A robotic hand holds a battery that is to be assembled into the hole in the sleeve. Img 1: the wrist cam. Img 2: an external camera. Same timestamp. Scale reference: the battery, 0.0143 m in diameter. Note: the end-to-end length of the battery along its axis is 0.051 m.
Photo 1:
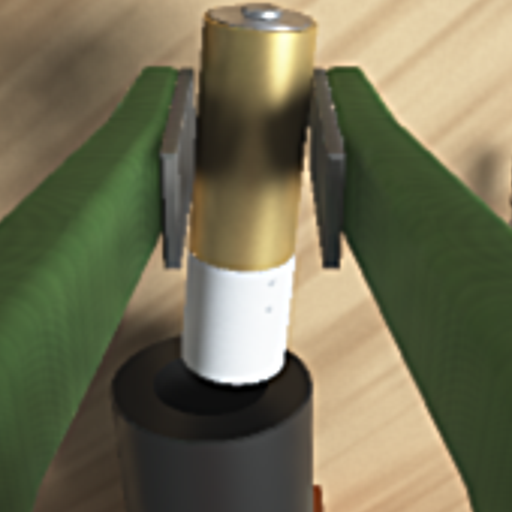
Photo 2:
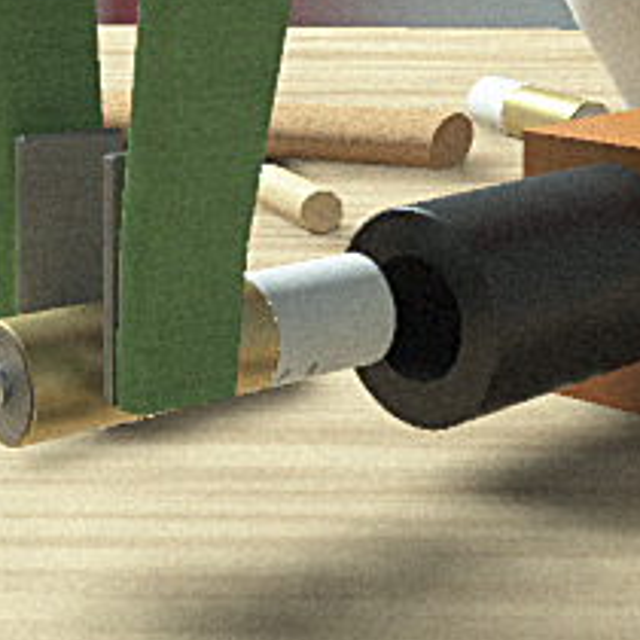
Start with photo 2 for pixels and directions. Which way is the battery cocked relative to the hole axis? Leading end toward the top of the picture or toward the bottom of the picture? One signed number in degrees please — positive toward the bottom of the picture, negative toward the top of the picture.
+2
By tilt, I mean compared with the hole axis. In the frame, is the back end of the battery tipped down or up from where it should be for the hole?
up
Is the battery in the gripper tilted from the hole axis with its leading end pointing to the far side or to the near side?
near side
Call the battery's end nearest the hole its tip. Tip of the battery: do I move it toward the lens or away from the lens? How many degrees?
Away from the lens, 6°
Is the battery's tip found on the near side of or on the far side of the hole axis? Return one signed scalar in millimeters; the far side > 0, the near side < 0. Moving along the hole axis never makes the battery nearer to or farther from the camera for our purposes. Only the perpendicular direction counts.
+2
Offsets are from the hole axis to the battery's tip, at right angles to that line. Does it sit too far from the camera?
Yes.
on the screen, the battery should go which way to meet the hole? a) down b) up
a
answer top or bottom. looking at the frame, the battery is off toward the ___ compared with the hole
top
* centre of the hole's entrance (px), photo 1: [210, 382]
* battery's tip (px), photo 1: [232, 356]
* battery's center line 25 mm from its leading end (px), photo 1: [245, 200]
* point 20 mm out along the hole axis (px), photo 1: [203, 265]
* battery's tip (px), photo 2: [361, 308]
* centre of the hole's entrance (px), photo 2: [414, 319]
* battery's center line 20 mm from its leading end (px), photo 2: [229, 336]
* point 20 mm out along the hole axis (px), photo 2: [298, 352]
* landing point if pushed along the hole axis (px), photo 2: [395, 299]
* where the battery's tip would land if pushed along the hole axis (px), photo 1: [233, 390]
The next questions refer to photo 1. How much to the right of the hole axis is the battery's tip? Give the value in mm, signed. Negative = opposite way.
+3
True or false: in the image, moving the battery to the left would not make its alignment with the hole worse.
True
